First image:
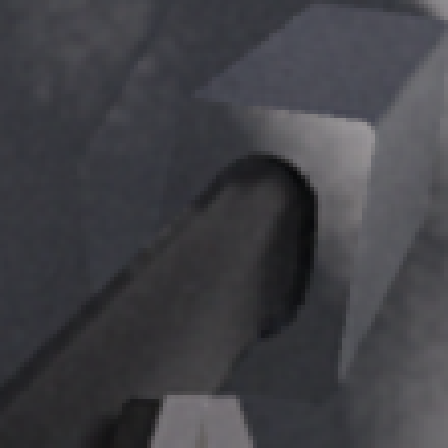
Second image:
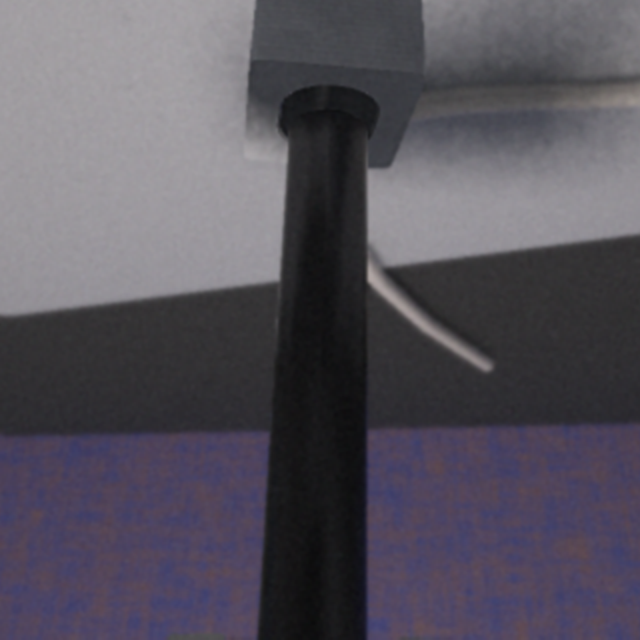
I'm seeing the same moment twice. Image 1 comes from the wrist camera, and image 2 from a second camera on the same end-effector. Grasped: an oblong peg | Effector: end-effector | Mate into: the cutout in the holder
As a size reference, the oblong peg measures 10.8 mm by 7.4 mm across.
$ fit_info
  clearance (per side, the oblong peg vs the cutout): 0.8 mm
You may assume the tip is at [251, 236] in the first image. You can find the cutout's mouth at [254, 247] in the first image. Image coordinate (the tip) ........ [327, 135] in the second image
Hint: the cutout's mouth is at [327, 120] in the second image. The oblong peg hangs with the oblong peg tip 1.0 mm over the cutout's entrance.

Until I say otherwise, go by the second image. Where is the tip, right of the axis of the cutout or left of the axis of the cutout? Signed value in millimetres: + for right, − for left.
+0.1
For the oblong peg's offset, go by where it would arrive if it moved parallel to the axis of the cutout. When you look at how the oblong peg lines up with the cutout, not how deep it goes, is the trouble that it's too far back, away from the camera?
Yes
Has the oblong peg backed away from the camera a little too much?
Yes
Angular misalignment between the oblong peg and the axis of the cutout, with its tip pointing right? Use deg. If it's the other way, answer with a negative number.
0
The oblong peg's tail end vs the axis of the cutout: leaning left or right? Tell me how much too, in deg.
0°
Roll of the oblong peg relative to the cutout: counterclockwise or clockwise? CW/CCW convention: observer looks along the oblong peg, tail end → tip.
counterclockwise
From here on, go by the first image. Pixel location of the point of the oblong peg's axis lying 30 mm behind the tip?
[120, 390]
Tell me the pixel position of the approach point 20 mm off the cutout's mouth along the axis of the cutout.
[176, 343]
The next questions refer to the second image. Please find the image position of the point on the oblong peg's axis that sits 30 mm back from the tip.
[316, 496]
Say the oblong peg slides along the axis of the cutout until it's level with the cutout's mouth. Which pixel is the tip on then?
[328, 125]
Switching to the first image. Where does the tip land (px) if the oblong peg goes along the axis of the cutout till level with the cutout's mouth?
[255, 232]
